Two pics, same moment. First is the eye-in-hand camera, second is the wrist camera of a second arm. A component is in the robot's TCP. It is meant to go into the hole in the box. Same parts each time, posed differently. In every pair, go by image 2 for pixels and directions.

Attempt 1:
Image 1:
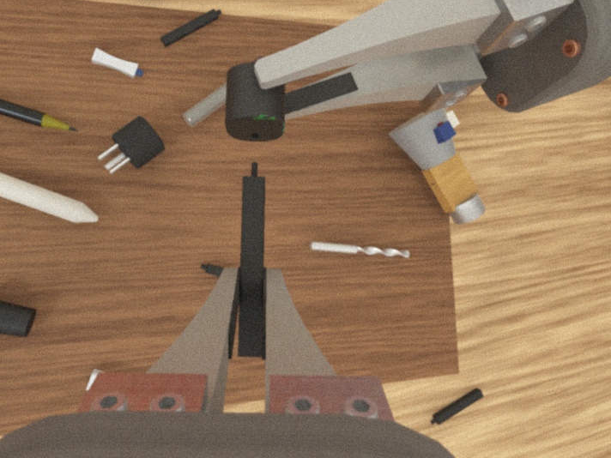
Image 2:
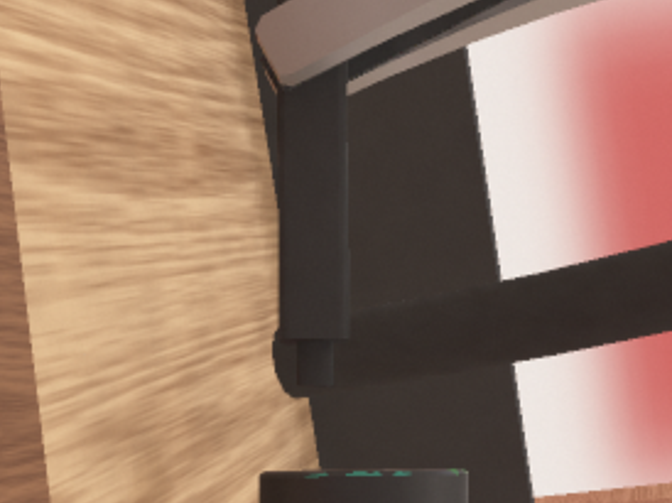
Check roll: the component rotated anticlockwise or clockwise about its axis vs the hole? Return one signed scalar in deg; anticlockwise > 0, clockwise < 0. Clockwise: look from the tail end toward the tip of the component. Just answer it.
0

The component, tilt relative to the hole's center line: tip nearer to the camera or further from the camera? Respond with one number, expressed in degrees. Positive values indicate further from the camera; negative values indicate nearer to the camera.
0

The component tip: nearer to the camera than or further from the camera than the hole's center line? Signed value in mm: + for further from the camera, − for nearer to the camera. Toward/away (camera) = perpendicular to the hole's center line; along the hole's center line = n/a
0
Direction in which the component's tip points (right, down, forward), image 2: [0.01, 1.00, -0.08]

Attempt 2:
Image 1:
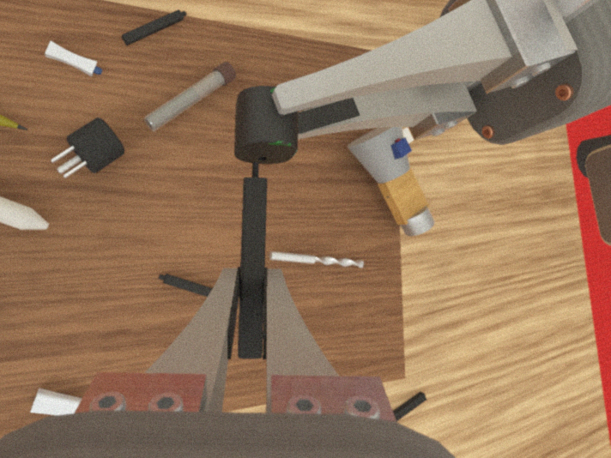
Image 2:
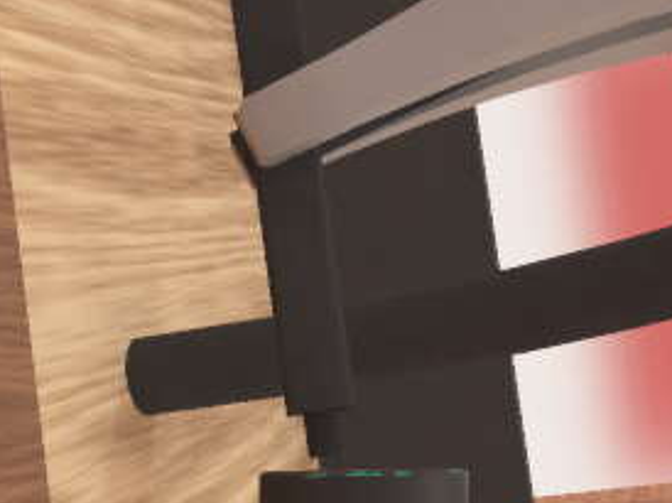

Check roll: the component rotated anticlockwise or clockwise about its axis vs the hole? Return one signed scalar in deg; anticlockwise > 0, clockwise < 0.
3

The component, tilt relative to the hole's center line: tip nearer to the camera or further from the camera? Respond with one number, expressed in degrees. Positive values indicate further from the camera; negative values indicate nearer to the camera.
0

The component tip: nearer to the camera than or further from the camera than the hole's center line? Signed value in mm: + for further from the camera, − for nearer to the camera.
2
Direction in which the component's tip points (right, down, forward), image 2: [0.14, 0.99, -0.07]
